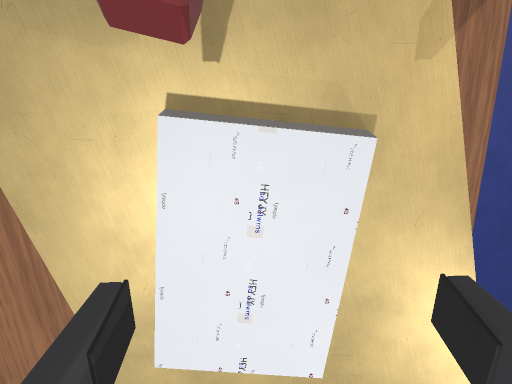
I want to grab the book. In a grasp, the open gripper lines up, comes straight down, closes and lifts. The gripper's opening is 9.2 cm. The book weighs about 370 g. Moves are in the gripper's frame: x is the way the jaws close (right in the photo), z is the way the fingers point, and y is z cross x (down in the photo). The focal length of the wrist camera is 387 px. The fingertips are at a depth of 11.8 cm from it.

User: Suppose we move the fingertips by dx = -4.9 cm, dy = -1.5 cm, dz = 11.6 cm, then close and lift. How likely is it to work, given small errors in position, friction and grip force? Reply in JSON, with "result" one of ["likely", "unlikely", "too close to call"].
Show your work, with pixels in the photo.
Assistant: Open fingertips: (97, 151) and (261, 149)
Their height above the table: 2.3 cm
Way in: clear.
Between the pads: nothing. They close 0.3 cm short of it.
Answer: {"result": "unlikely"}

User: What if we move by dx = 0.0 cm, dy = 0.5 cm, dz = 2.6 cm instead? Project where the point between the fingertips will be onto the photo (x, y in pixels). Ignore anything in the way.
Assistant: (278, 266)

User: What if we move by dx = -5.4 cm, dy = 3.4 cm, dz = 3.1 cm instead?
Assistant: (144, 323)
